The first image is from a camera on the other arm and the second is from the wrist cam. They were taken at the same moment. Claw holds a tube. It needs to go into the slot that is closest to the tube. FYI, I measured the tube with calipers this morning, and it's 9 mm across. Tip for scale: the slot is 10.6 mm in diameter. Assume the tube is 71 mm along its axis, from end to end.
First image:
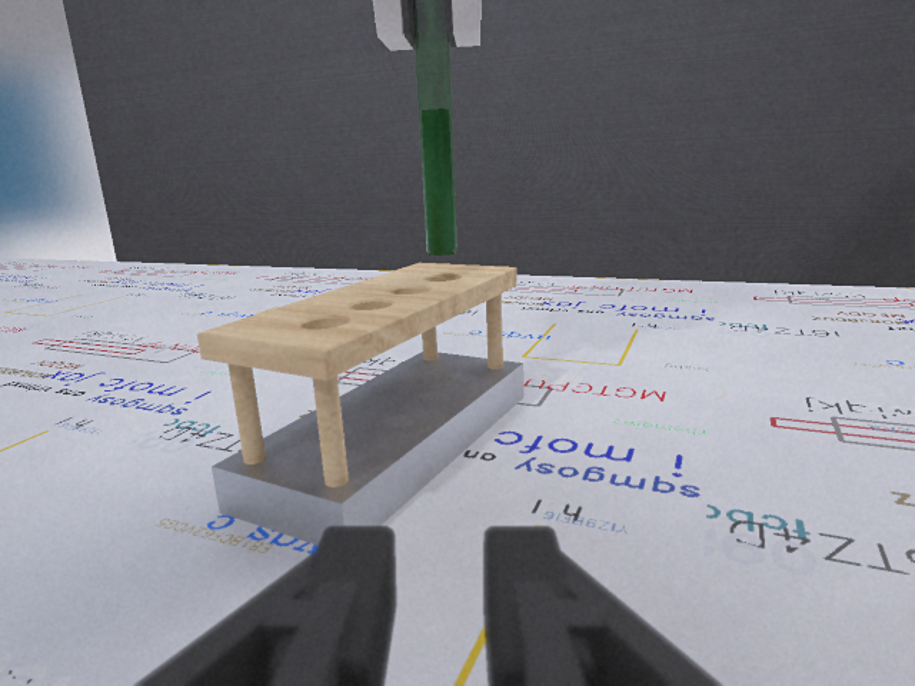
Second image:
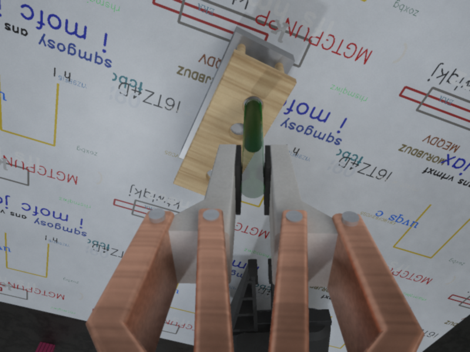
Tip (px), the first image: (442, 253)
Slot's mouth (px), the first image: (442, 277)
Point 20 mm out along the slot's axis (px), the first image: (438, 207)
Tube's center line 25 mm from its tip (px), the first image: (437, 165)
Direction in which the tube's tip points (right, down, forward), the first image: [0.04, 0.96, 0.28]
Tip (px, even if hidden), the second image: (253, 105)
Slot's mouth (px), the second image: (253, 106)
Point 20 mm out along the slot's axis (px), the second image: (252, 123)
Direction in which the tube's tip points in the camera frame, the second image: [0.04, -0.58, 0.81]
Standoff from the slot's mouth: 6.6 mm
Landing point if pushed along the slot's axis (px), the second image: (253, 100)
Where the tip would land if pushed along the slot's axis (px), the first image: (443, 275)
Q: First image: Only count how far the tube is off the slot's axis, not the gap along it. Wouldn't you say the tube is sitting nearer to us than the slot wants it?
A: No
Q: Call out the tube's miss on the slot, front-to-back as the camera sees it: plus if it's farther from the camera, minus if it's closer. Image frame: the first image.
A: +3.1 mm
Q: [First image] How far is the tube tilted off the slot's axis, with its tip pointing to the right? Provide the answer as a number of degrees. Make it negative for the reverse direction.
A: 0
